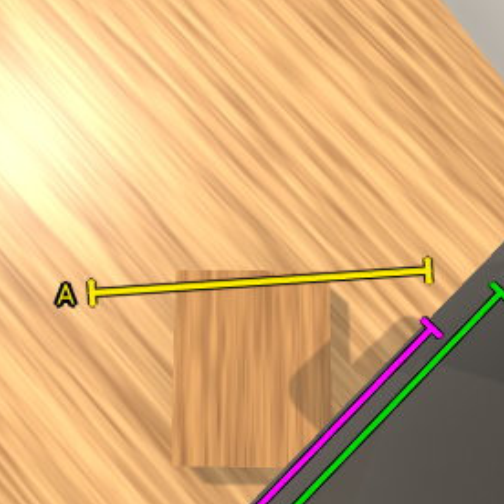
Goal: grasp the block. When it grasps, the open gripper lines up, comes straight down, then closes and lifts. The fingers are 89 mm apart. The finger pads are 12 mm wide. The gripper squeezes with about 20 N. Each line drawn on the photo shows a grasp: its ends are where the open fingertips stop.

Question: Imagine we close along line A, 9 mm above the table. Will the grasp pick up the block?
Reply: Yes
